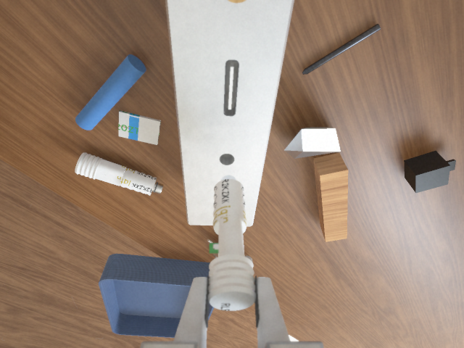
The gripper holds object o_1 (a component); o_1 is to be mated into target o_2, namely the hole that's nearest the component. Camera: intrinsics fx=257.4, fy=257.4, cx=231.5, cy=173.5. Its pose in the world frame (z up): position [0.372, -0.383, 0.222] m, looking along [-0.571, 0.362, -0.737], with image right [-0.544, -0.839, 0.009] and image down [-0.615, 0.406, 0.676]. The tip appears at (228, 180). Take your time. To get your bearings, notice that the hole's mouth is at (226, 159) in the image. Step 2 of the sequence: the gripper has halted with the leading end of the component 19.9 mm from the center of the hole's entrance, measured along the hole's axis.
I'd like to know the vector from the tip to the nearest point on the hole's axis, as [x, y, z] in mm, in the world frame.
[1.3, 0.5, 0.0]
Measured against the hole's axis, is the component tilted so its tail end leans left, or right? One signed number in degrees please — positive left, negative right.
-1
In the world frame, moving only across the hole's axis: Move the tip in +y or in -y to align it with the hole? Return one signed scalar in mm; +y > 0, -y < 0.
0.5
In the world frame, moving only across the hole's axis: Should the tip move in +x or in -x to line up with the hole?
+x
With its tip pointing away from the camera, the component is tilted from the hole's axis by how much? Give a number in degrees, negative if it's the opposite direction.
1
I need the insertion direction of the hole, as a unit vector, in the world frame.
[0.00, 0.00, -1.00]
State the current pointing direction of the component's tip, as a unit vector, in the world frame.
[-0.01, 0.03, -1.00]
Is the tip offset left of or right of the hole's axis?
Right
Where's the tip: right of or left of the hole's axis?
Right
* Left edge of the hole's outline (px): (219, 159)
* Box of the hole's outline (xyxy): [219, 153, 234, 165]
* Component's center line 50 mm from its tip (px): (230, 251)
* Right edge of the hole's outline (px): (234, 159)
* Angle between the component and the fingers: 3°
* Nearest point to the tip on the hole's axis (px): (226, 179)
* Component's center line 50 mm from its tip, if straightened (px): (228, 253)
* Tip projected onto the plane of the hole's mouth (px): (228, 160)
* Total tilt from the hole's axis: 2°
